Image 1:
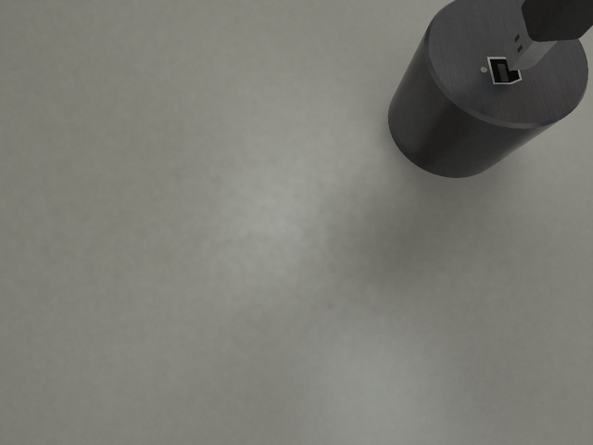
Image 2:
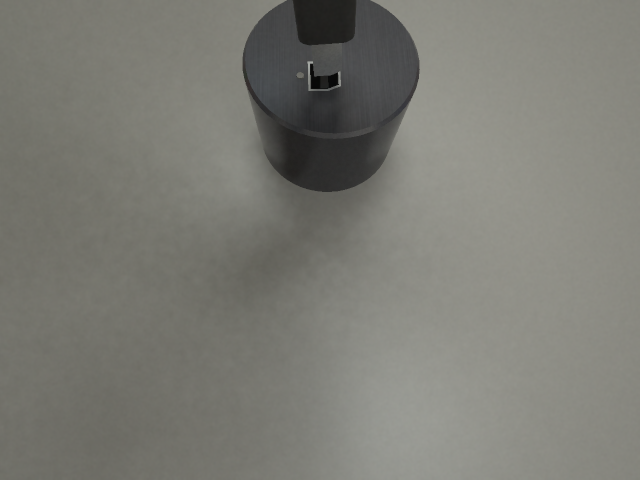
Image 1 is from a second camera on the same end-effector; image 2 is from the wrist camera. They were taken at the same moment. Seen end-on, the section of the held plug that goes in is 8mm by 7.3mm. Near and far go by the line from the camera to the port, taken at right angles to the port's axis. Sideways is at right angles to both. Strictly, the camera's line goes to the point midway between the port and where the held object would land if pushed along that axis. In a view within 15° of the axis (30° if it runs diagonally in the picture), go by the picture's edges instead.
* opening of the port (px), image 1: x=504, y=70
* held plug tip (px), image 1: x=518, y=58
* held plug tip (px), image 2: x=327, y=63
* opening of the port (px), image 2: x=324, y=76
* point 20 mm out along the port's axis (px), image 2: x=327, y=9
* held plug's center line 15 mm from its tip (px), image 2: x=325, y=11
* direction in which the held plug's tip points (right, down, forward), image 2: [0.06, 0.25, 0.97]
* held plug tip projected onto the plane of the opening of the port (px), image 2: x=326, y=76
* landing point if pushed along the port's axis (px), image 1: x=507, y=71
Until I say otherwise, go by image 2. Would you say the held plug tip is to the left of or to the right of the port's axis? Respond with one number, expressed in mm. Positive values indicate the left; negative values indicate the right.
-1
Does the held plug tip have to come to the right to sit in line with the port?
no
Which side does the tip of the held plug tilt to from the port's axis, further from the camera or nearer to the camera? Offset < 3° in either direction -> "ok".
ok
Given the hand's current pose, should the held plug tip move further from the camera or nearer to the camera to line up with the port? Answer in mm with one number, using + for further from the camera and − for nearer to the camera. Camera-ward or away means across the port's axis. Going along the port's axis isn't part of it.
0
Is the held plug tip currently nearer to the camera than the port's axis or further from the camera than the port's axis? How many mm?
0 mm
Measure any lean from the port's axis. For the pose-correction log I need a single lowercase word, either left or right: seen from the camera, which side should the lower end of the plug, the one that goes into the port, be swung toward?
left
